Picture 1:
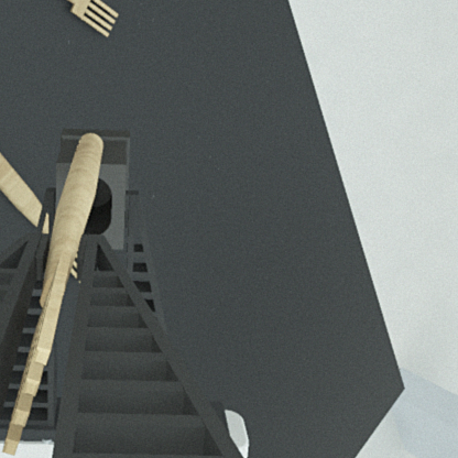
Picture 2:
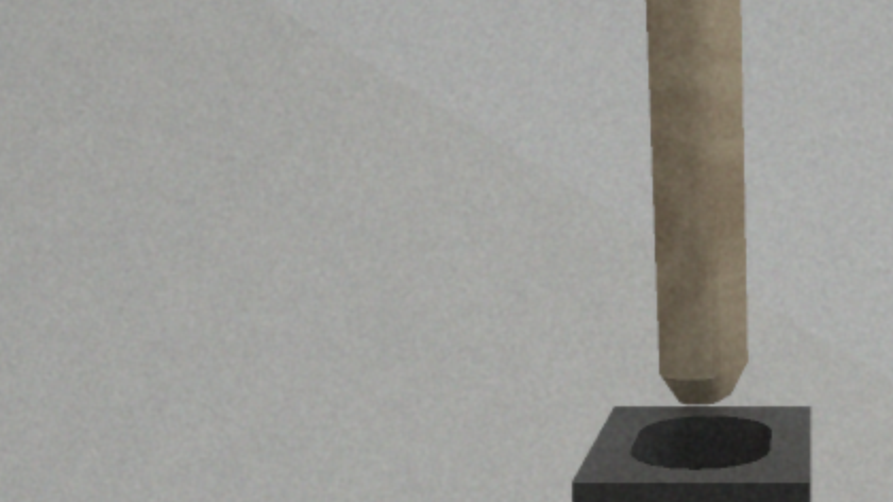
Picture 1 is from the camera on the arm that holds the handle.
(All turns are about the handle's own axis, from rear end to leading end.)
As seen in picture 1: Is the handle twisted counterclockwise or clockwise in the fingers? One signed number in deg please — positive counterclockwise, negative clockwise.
-16.7
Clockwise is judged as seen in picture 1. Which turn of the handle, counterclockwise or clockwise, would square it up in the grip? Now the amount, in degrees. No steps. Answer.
counterclockwise, 16.7°
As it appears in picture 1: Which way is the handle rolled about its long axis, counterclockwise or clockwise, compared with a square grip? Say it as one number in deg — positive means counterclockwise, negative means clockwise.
-16.7
